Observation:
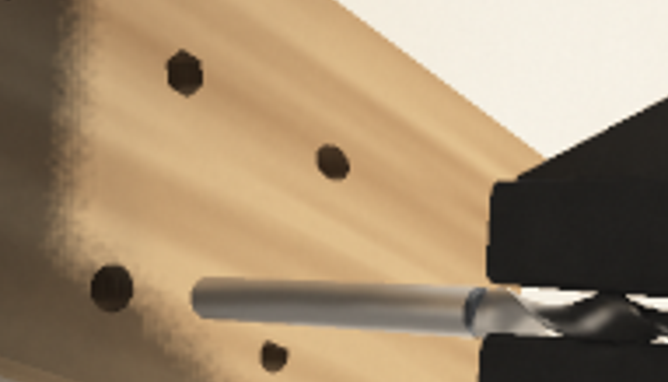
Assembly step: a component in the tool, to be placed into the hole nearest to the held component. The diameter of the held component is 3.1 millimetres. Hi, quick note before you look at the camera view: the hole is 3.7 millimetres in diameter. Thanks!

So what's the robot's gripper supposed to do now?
Move the component 2 mm toward the viewer. Then push it straight in.
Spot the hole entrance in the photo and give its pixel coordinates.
[112, 288]
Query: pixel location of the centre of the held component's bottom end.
[206, 297]
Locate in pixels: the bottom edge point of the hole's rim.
[110, 312]
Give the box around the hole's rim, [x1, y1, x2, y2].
[90, 263, 133, 312]
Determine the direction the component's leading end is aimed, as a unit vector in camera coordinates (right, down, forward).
[-0.80, -0.04, 0.60]
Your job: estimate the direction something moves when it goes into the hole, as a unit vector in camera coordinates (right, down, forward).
[-0.81, -0.06, 0.59]
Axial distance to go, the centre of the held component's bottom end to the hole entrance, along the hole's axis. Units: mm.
8 mm
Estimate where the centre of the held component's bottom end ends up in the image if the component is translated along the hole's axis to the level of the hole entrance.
[137, 291]
